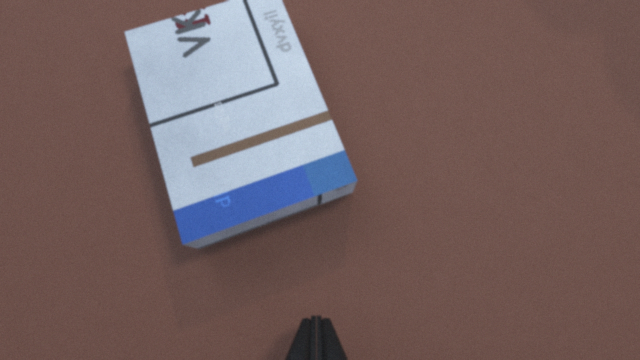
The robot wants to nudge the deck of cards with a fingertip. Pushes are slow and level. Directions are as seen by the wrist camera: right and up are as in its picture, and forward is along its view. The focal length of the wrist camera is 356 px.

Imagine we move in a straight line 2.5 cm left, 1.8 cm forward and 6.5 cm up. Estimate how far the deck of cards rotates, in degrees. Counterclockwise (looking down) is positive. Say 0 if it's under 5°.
0
